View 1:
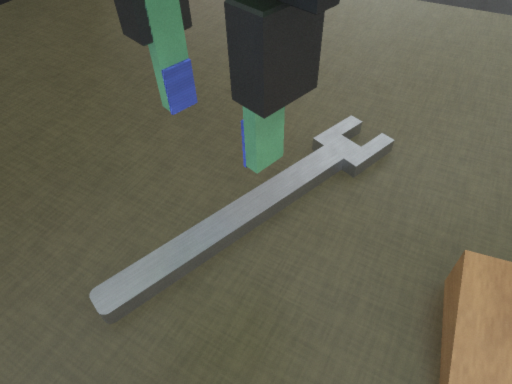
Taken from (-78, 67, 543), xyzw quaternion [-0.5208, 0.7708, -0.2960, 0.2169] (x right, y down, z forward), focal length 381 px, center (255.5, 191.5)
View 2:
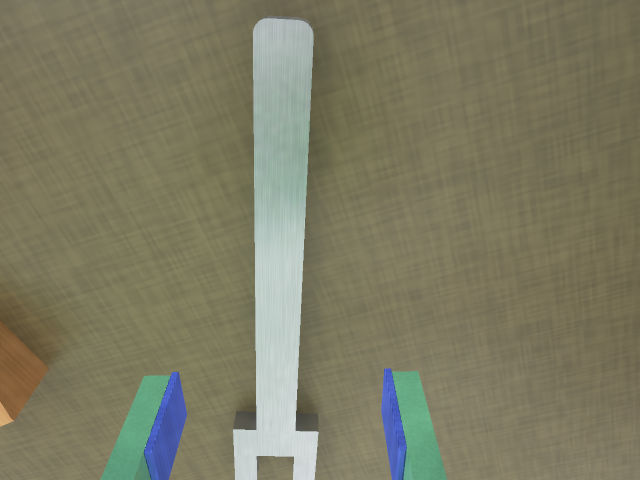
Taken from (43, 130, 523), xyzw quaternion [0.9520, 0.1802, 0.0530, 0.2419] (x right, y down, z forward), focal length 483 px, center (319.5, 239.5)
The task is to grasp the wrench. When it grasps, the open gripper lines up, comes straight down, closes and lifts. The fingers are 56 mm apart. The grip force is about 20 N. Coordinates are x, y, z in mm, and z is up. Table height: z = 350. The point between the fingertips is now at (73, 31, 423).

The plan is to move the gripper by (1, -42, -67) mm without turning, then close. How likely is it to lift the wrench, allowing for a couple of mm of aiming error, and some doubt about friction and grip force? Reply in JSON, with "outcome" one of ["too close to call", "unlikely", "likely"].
{"outcome": "likely"}

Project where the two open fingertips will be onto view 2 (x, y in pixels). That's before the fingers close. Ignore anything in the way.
(197, 343) and (324, 341)
